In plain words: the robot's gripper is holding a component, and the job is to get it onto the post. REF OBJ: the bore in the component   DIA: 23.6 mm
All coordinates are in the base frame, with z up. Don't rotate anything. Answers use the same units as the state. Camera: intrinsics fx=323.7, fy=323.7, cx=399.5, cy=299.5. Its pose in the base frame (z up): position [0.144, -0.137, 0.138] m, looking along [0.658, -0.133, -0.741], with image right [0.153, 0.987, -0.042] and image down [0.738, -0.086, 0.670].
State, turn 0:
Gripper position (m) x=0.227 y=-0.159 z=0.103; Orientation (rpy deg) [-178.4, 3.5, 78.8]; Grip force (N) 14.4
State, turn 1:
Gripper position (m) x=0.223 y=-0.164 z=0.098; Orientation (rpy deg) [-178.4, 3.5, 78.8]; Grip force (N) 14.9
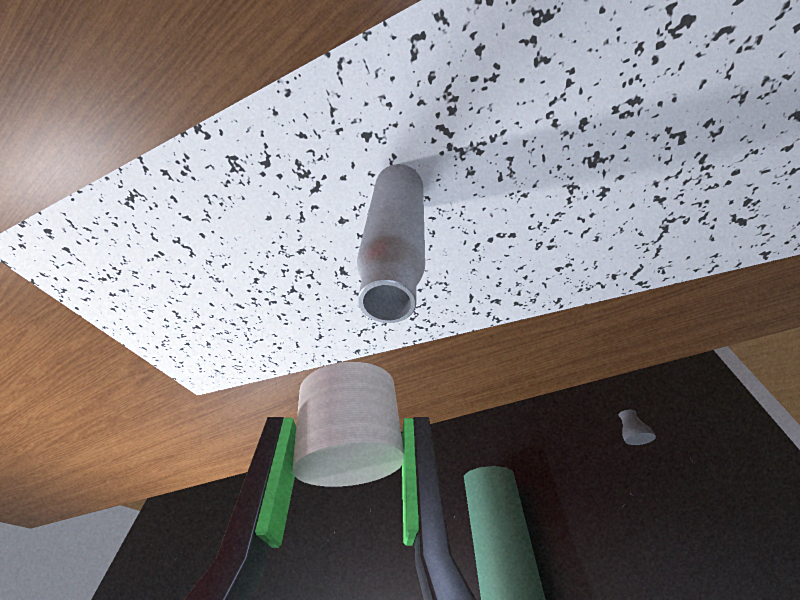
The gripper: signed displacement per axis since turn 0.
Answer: x=-0.004 y=-0.005 z=-0.005

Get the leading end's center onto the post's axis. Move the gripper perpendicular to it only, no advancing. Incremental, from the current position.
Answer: x=0.002 y=0.008 z=0.000

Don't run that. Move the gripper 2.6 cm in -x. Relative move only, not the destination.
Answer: x=-0.026 y=0.000 z=0.000
